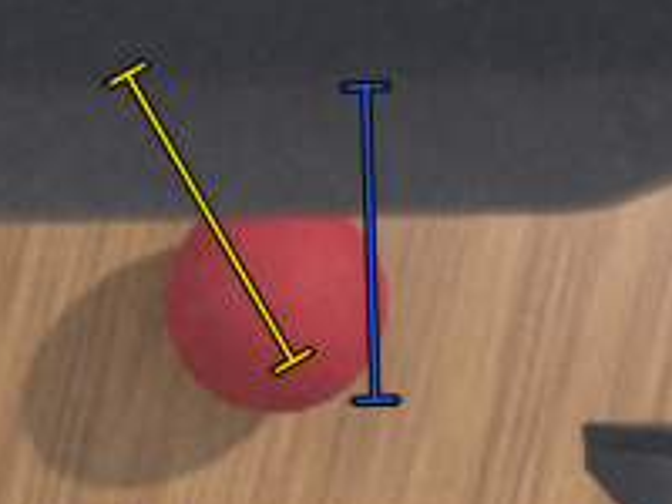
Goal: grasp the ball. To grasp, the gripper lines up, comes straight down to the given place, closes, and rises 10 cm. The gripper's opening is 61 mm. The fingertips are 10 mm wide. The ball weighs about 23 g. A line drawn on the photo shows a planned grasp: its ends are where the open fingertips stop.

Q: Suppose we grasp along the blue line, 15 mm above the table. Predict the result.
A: A finger catches its edge, and pushes it aside.
